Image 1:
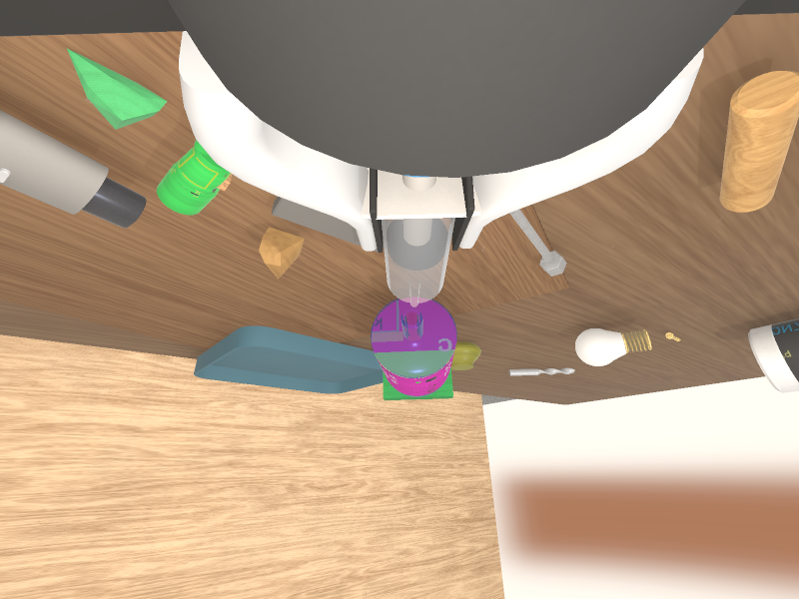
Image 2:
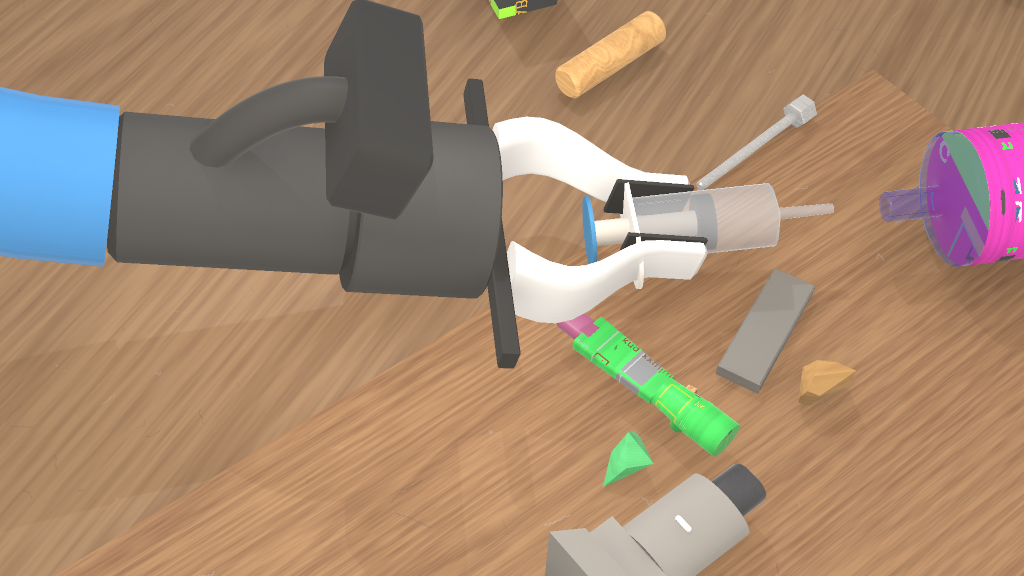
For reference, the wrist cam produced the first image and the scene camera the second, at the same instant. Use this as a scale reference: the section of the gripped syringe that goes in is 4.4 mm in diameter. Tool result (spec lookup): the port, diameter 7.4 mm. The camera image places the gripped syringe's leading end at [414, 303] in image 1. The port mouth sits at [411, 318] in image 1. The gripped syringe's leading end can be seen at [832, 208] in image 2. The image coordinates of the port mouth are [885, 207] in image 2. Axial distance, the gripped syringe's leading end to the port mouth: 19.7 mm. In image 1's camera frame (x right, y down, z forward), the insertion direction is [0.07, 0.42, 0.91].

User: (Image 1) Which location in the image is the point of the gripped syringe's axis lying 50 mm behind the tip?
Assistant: [417, 236]

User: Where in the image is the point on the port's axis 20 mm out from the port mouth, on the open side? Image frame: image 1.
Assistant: [409, 302]

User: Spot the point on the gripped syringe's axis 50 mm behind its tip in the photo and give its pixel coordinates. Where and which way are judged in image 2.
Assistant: [698, 222]

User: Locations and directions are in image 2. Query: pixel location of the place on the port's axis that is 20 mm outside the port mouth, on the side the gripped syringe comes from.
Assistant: [833, 213]

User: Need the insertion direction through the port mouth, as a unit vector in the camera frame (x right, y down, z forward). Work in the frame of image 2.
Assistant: [0.99, -0.12, 0.12]

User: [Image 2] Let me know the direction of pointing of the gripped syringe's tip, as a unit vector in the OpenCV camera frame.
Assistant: [0.99, -0.11, 0.04]

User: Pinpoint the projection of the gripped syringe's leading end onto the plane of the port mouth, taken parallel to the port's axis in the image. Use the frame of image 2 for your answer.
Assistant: [883, 202]

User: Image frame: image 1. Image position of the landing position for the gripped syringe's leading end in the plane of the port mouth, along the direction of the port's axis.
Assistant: [415, 319]

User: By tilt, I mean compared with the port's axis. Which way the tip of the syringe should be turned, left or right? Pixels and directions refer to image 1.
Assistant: It should be turned to the right.

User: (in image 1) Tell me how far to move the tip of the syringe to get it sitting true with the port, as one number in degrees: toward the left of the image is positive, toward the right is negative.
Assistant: -3°

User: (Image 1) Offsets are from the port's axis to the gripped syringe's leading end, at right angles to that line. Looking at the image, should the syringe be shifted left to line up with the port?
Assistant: Yes

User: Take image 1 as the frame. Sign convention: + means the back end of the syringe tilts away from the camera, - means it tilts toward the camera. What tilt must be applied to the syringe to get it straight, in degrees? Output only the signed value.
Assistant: -3

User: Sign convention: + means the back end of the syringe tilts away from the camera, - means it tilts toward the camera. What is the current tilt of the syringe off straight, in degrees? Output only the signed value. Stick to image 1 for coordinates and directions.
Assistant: +3

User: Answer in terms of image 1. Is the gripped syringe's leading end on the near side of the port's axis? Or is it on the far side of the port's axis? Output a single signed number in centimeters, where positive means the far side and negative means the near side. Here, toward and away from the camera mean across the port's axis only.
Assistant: -0.08

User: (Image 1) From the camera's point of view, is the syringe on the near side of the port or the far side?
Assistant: The near side.

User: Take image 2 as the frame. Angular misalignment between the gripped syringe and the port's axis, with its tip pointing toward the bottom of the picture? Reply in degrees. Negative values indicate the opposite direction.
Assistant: 1

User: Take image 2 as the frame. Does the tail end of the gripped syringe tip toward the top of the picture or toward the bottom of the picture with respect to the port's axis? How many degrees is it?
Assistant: Up, 1°
